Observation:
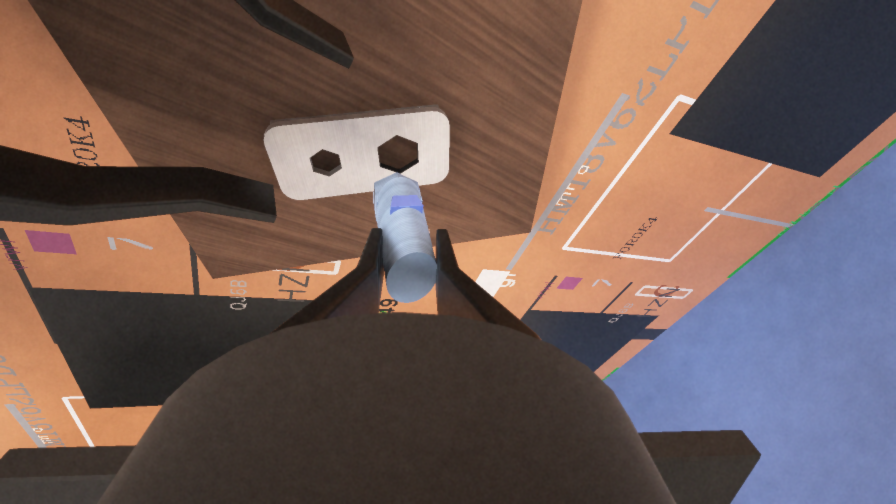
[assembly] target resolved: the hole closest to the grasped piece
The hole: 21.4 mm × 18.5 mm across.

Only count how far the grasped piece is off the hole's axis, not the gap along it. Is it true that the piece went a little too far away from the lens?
No

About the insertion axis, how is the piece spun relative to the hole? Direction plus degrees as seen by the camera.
CW 8°

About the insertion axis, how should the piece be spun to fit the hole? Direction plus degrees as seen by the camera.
CCW 8°

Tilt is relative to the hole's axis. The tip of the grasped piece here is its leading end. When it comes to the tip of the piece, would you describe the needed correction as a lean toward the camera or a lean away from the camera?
Away

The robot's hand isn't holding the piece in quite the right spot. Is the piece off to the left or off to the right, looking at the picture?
It's off to the left.

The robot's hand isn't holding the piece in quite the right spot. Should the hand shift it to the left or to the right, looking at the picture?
It should shift it to the right.
